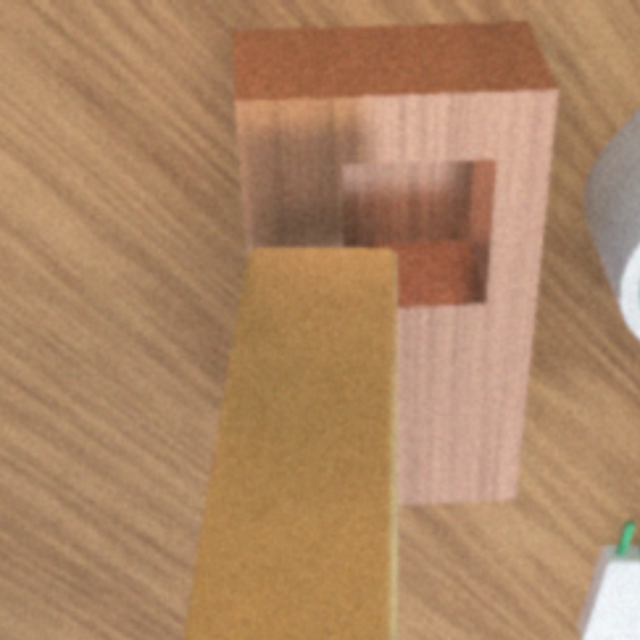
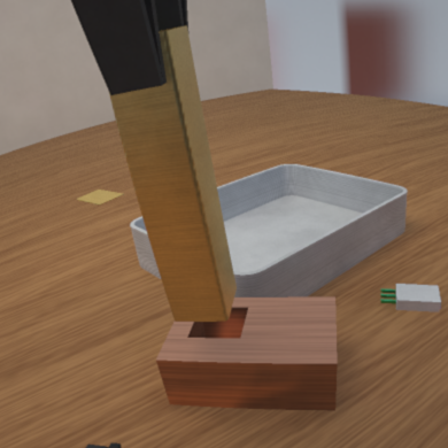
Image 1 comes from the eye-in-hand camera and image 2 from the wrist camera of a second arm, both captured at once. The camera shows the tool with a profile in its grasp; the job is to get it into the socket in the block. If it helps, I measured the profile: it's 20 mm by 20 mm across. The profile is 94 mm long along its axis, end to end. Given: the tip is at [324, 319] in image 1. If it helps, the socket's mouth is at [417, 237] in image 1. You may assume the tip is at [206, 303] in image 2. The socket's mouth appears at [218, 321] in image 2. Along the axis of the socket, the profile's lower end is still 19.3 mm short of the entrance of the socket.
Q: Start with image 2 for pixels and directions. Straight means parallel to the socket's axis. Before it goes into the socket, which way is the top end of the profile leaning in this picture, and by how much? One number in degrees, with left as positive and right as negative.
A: 3°

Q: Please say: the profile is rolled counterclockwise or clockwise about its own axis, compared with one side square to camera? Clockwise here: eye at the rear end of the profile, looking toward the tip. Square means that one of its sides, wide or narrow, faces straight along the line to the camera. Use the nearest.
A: clockwise

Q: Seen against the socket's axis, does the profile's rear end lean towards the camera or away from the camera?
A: towards

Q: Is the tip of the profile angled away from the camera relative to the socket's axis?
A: yes

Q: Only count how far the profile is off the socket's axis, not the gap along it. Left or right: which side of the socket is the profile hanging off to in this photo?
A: left

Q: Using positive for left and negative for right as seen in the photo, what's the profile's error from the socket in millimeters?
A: +3.6 mm

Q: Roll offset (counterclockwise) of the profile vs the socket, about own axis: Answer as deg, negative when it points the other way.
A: 0

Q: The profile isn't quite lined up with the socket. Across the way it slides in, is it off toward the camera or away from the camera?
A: toward
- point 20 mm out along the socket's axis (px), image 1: [433, 309]
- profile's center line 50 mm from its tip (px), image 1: [306, 547]
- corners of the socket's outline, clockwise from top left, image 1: [342, 165], [496, 159], [486, 304], [345, 310]
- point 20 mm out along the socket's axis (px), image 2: [211, 280]
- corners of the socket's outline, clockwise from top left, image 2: [200, 307], [248, 307], [240, 338], [187, 337]
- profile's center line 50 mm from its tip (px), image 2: [174, 175]
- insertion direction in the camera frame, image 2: [0.09, 0.85, 0.52]
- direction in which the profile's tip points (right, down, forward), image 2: [0.13, 0.79, 0.60]
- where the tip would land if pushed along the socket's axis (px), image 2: [214, 344]
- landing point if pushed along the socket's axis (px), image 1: [316, 249]

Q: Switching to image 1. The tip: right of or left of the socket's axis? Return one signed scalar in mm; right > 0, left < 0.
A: -14.9

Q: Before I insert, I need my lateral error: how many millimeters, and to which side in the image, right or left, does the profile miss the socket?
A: 14.9 mm, left

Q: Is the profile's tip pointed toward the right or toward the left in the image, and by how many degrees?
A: Toward the right, 5°

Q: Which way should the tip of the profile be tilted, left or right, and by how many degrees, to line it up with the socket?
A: Left, 5 degrees
